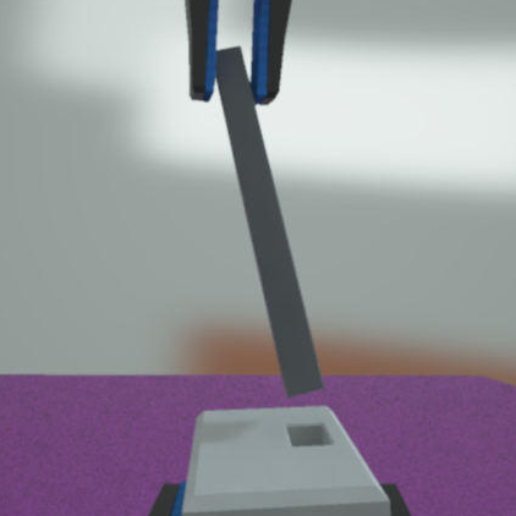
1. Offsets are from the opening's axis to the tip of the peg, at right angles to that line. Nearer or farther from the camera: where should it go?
nearer

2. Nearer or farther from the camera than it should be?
farther

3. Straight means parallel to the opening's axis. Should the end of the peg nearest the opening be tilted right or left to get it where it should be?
left

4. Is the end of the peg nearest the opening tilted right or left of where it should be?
right

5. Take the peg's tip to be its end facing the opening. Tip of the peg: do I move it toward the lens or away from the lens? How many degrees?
Away from the lens, 12°

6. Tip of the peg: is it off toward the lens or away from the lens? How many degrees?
Toward the lens, 12°
